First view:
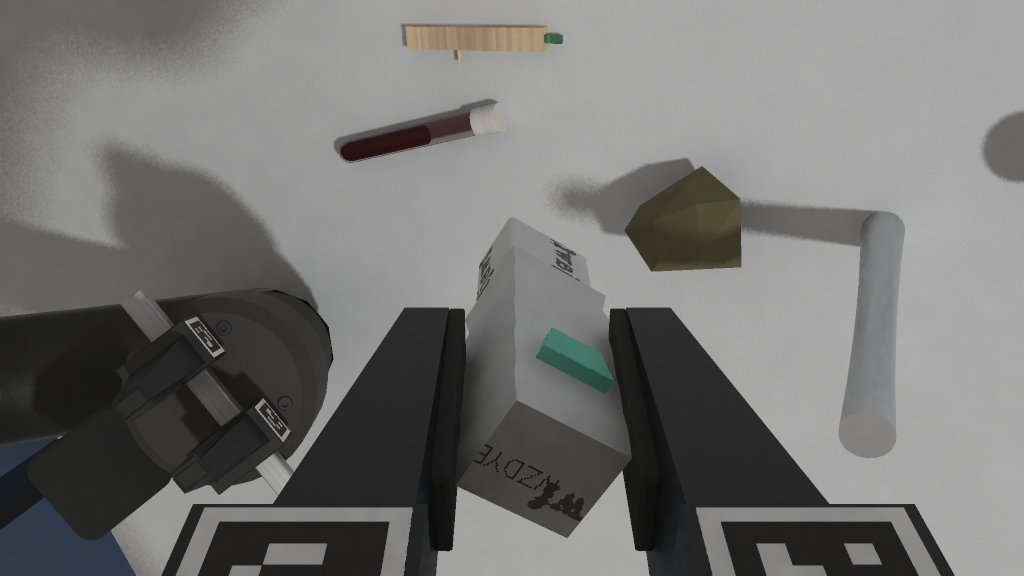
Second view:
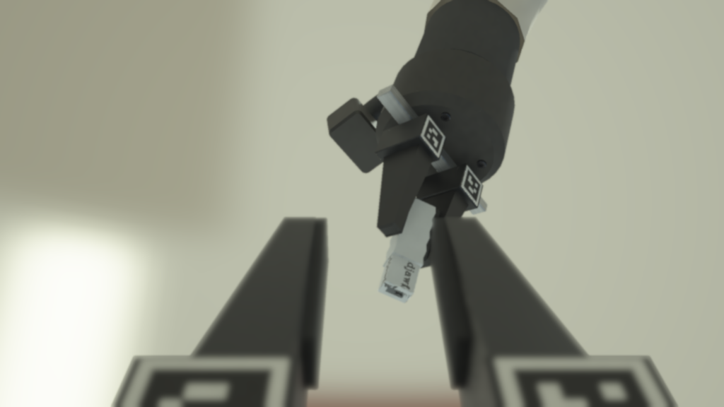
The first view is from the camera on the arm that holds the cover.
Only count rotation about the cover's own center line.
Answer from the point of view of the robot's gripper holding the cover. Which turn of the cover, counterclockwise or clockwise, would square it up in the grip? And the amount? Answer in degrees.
31° counterclockwise
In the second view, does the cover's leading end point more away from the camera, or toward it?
Toward
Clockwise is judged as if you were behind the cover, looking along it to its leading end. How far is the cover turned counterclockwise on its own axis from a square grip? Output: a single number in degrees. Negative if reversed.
-31
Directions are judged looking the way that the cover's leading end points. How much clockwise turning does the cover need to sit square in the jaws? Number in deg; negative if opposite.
-31
